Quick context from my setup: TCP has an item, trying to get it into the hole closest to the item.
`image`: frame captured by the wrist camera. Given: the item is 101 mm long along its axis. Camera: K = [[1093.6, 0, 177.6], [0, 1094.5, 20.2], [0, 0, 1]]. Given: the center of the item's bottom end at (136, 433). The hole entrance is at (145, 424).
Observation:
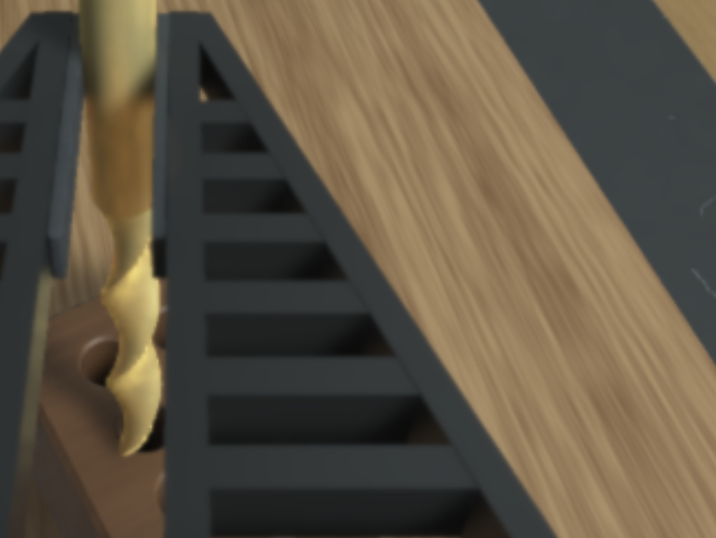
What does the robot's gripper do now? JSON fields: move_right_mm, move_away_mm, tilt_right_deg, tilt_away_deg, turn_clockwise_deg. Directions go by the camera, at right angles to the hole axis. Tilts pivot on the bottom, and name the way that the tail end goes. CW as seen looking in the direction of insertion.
{"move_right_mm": 1.5, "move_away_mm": 2.3, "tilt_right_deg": 0, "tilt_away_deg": 0, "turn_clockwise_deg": 0}
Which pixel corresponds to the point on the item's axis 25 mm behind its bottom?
(131, 340)
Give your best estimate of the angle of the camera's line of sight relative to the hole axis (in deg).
31
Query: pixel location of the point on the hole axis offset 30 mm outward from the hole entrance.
(140, 310)
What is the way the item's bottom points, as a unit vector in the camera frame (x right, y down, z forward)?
[0.00, 0.78, 0.63]
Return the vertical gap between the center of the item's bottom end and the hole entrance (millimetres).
1.2
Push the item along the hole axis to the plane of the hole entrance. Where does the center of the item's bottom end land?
(136, 438)
